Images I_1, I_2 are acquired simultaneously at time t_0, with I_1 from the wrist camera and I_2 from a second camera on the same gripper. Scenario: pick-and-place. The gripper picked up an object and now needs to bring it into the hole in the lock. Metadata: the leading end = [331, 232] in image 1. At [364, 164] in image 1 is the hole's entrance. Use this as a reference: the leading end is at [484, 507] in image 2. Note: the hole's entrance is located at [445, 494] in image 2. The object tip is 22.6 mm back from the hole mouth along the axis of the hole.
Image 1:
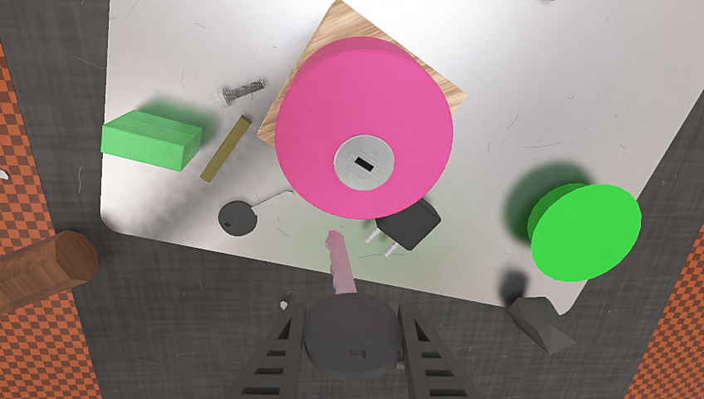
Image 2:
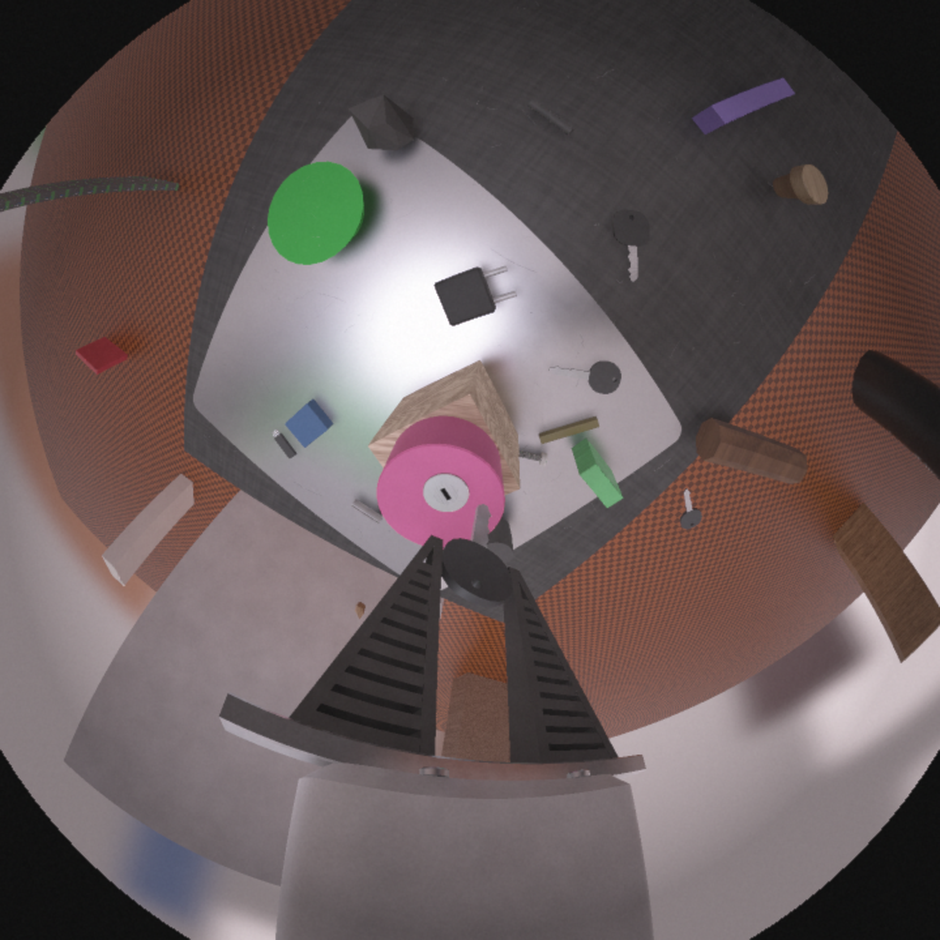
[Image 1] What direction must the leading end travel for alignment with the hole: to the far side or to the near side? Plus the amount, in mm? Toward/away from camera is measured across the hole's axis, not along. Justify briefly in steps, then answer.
Image 1: leading end at [331, 232], hole at [364, 164]
Image 2: leading end at [484, 507], hole at [445, 494]
Let g be the gap along the axis, d the offset away from image 1's camera, and s the offset to the right in image 1
s ≈ -13.6 mm
In image 1 it looks 22.9 mm out along the axis: 0.4 g + 0.91 d + 0.1 s = 22.9
In image 2 it looks 3.4 mm out along the axis: 0.58 g - 0.78 d - 0.25 s = 3.4
Solving: g = 22.5 mm, d = 16.8 mm
=> 16.8 mm to the near side

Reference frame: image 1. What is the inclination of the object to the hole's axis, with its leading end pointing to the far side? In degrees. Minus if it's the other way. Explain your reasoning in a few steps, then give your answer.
Leading end at [331, 232]
50 mm back along its center line: [355, 348]
If it were straight, that would be at [329, 339]
The difference has a component of 12.4 px to the far side
At about 2.7 px/mm, that's 12.4 / 2.7 = 4.6 mm
Its back end leans asin(4.6 / 50) = 5° that way, so its leading end points to the near side
=> -5

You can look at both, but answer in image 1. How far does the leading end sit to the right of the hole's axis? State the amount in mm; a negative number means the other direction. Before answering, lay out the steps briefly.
Leading end at [331, 232], hole at [364, 164]
Gap along the axis ≈ 22.6 mm
Pushed straight in, it lands at [332, 202]
Its miss has a component of 33.6 px left
Scale that way ≈ 2.46 px/mm
Offset = 33.6 / 2.46 = 13.7 mm
=> -13.7

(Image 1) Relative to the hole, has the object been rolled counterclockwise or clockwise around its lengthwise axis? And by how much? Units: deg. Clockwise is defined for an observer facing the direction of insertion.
33° counterclockwise

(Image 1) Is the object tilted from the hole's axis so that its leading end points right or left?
left

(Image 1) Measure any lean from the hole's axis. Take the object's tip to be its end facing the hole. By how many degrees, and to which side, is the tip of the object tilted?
8° to the left
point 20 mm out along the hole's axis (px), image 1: [367, 187]
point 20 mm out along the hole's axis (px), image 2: [442, 518]
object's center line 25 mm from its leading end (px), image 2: [480, 538]
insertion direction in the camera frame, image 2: [0.02, -0.51, 0.86]
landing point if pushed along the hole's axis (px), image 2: [483, 480]
